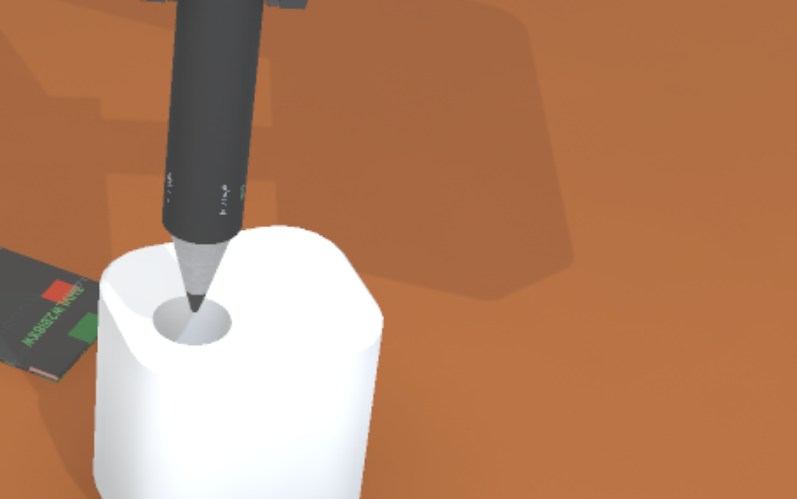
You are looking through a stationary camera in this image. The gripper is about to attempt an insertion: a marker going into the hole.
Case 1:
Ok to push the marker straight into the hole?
No. Move the marker 4.8 mm farther from the camera. Then push it straight in.
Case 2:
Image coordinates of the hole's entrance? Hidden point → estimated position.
[192, 320]
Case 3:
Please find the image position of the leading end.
[194, 309]
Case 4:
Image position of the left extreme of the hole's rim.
[152, 317]
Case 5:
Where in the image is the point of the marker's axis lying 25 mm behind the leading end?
[204, 191]
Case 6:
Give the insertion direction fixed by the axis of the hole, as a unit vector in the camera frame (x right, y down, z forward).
[-0.05, 0.77, 0.64]
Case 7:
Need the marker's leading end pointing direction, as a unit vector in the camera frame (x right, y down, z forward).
[-0.07, 0.77, 0.63]
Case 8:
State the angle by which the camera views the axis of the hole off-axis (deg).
52
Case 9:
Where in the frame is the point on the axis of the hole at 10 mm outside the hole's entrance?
[195, 275]
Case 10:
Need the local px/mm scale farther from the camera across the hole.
3.5
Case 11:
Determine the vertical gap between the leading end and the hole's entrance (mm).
6.2
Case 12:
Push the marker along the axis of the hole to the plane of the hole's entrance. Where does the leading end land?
[192, 337]
